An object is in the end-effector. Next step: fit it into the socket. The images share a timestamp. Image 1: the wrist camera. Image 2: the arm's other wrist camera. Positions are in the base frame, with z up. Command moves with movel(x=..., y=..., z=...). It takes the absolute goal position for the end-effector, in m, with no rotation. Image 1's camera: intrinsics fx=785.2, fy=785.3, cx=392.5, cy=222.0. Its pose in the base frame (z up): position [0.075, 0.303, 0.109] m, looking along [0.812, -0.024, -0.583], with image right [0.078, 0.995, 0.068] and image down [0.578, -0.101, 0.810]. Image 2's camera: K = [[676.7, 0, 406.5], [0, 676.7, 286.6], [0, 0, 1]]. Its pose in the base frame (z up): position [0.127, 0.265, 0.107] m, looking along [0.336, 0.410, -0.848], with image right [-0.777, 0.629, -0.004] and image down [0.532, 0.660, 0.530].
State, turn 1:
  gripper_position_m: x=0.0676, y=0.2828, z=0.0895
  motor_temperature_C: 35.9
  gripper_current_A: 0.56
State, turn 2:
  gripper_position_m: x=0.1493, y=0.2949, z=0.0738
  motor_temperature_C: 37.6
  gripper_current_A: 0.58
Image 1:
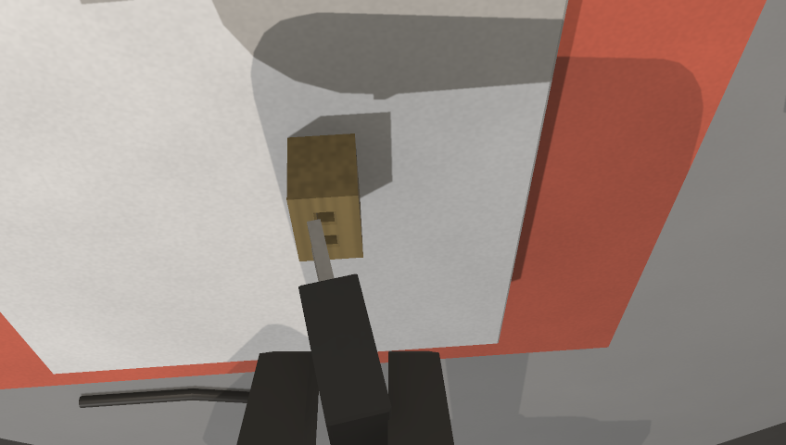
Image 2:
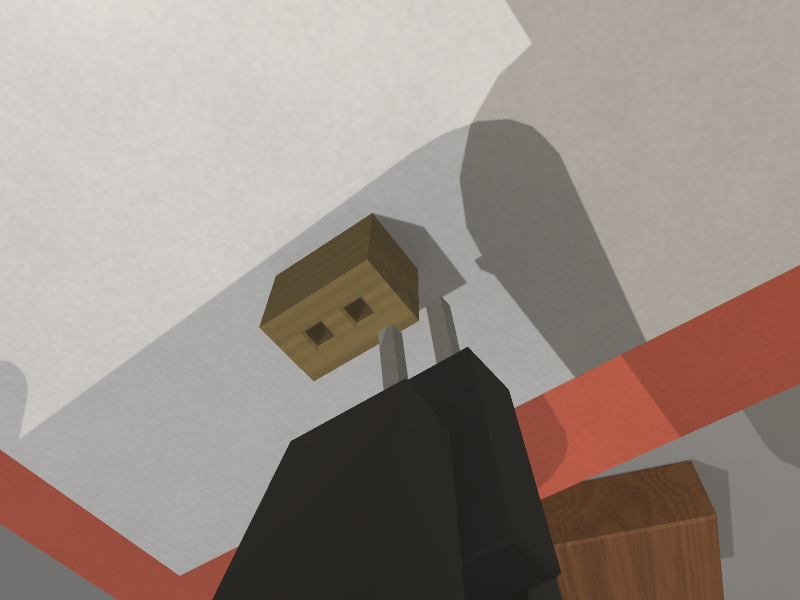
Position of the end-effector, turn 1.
x=0.0676, y=0.2828, z=0.0895
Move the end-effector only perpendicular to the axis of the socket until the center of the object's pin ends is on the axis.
movel(x=0.1589, y=0.2949, z=0.0738)
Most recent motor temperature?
37.6 C
